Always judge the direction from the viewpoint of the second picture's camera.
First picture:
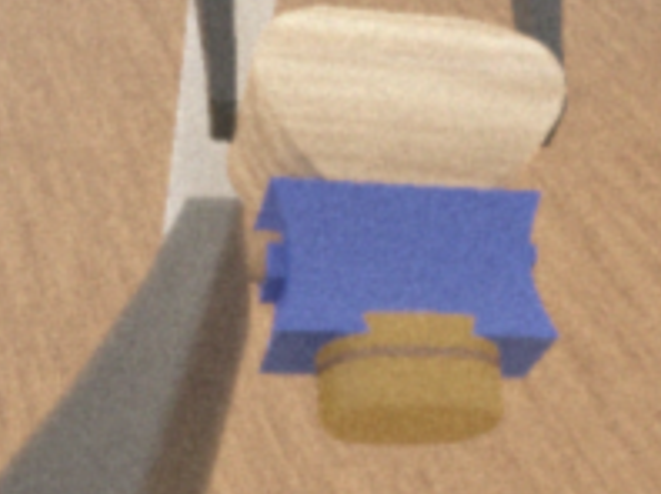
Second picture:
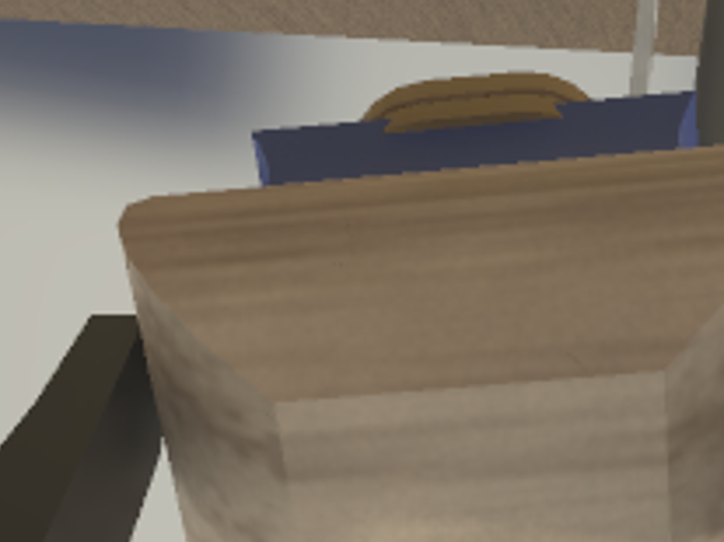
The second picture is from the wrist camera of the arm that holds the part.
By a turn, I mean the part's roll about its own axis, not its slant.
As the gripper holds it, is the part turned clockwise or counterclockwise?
counterclockwise
